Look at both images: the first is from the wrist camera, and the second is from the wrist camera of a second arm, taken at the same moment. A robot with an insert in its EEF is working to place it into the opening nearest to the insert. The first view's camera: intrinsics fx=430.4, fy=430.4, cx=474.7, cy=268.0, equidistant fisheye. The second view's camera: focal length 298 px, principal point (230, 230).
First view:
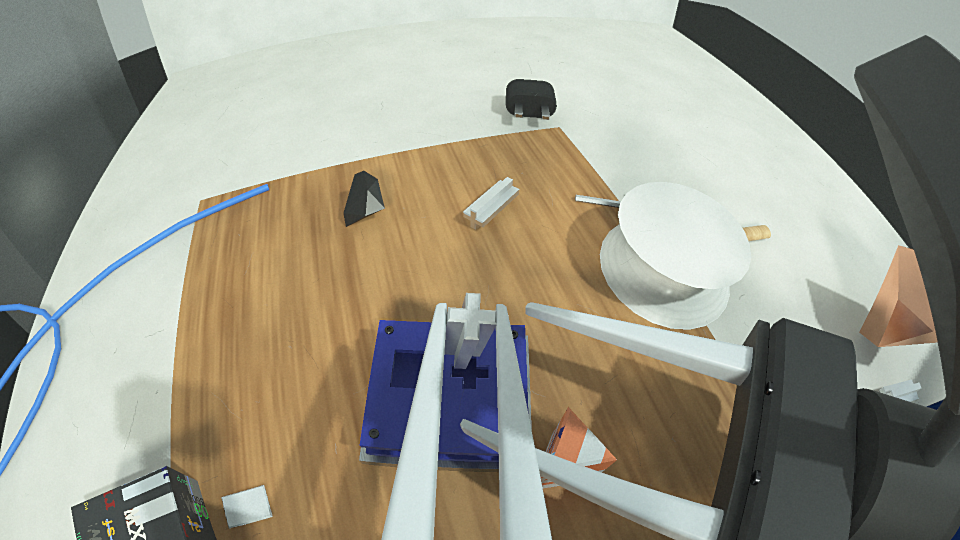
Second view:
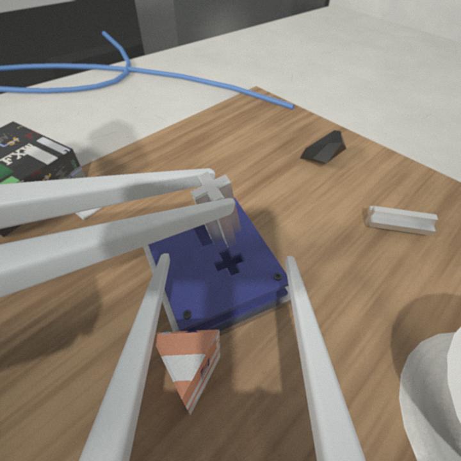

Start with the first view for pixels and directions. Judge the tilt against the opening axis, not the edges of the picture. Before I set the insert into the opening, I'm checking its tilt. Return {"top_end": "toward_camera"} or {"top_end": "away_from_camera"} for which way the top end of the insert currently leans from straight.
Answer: {"top_end": "toward_camera"}

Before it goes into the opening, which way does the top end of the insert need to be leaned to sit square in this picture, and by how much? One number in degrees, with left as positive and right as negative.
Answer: 6°

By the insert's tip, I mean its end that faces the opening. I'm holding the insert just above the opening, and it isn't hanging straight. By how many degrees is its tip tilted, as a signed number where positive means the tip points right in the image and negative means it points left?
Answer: -6°

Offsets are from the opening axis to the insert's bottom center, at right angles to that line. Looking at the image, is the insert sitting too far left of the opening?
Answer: Yes

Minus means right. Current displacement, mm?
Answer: 4.0 mm
